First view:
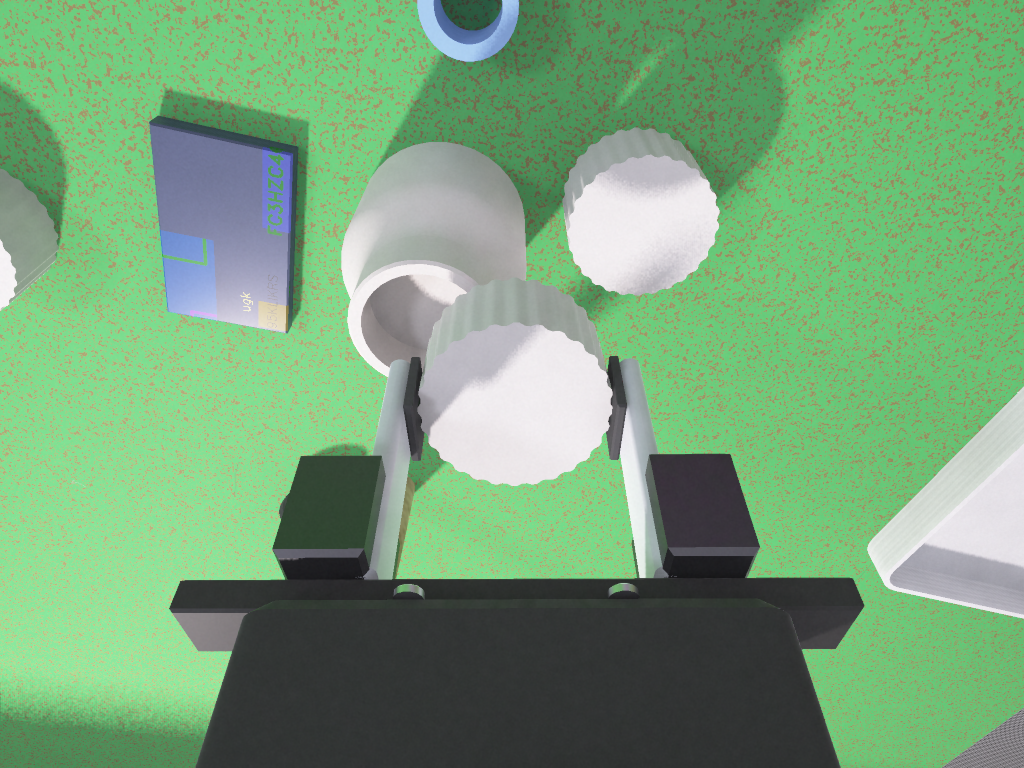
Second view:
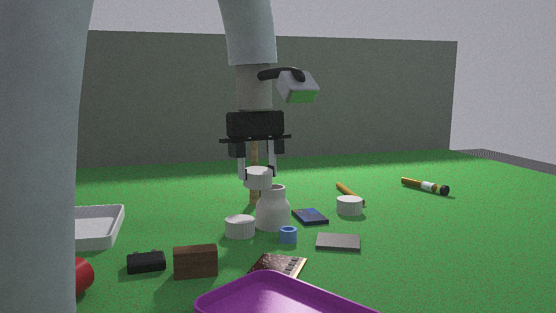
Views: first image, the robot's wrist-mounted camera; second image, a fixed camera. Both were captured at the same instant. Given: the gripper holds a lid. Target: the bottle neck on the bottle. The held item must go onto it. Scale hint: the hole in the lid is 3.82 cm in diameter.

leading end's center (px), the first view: (514, 358)
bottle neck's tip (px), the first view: (423, 329)
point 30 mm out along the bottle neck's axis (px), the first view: (408, 405)
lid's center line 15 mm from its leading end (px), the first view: (514, 389)
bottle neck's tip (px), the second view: (273, 186)
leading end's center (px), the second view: (257, 185)
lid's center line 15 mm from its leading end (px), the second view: (258, 175)
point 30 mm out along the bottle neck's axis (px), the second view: (273, 167)
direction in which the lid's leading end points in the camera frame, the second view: [-0.05, 0.96, 0.28]
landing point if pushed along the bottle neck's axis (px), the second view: (257, 187)
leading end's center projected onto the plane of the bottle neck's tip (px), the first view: (514, 349)

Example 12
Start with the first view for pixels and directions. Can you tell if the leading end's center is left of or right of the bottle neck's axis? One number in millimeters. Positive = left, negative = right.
-23.2

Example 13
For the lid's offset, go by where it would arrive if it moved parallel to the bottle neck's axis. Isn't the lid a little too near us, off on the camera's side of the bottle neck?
No

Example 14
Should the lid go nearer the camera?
Yes

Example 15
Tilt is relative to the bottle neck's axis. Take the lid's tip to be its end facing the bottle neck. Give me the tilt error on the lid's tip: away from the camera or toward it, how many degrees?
Away from the camera, 6°

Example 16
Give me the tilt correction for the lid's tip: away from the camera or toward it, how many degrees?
Toward the camera, 6°

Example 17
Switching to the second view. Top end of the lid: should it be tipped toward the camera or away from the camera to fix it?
away

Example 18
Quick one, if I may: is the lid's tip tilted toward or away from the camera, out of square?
Away
